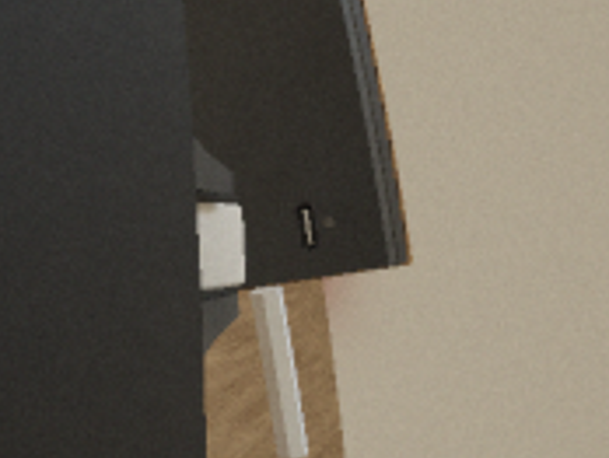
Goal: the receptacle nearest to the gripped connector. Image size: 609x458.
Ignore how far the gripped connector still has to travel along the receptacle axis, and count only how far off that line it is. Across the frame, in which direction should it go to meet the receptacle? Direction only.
right

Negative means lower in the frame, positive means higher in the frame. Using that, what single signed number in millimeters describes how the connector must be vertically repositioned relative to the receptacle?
+3.2 mm

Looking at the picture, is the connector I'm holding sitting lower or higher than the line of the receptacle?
lower
